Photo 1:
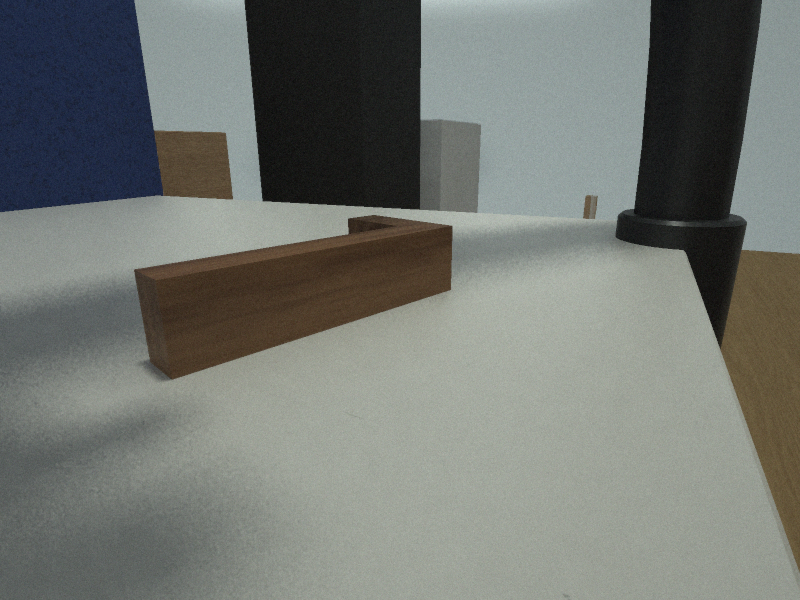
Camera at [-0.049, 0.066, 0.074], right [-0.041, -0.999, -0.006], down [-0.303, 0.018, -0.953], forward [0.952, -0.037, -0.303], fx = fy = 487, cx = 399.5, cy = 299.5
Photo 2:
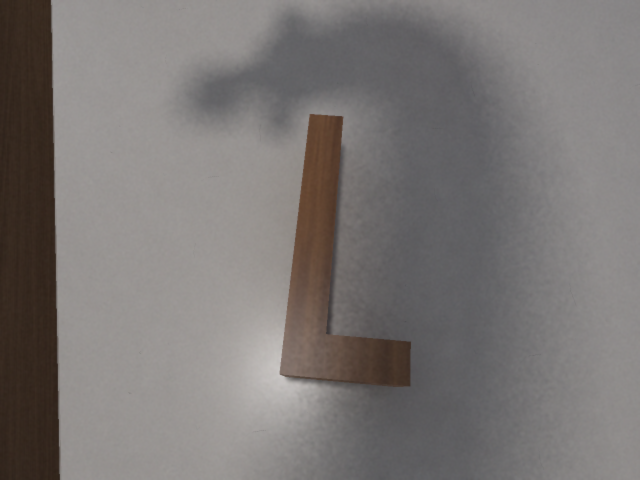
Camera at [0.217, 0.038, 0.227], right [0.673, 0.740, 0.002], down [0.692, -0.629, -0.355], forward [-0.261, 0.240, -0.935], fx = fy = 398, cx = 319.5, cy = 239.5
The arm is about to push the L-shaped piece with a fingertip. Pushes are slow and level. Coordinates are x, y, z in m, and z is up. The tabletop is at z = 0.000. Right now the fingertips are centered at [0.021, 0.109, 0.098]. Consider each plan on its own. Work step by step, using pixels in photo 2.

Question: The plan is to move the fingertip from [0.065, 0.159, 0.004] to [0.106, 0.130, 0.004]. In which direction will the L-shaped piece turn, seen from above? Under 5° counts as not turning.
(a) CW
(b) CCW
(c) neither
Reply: Center of mass: [325, 265]
Path: [301, 93] to [309, 154]
The line of the push goes through the center of mass.
That leaves almost no lever to turn it.
Answer: c

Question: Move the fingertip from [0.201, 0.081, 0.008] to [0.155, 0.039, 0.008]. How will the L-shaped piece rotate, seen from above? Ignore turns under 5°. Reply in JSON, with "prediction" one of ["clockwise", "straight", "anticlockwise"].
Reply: Center of mass: [325, 265]
Path: [357, 310] to [246, 301]
Looking along the push, its line passes 0.022 m left of the center of mass.
Pushing on the left turns it clockwise.
Answer: {"prediction": "clockwise"}

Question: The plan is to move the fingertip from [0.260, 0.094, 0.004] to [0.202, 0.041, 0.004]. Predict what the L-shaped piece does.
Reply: Center of mass: [325, 265]
Path: [451, 378] to [304, 365]
Looking along the push, its line passes 0.053 m left of the center of mass.
Pushing on the left turns it clockwise.
Answer: It slides, and turns clockwise by about 25° (seen from above).
